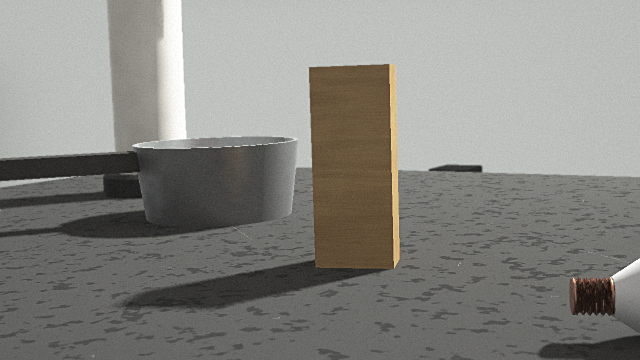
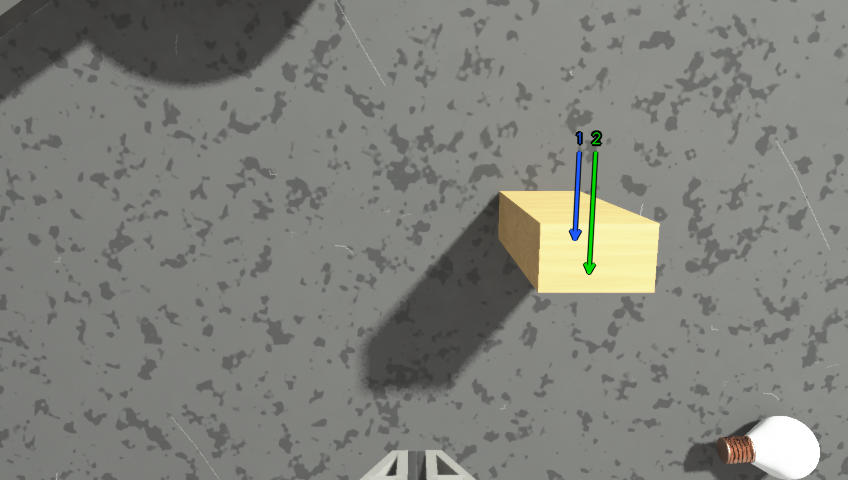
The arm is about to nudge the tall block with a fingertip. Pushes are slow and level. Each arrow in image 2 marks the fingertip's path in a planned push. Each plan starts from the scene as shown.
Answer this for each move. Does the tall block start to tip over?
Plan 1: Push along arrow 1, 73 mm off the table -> Yes.
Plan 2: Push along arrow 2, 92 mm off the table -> Yes.
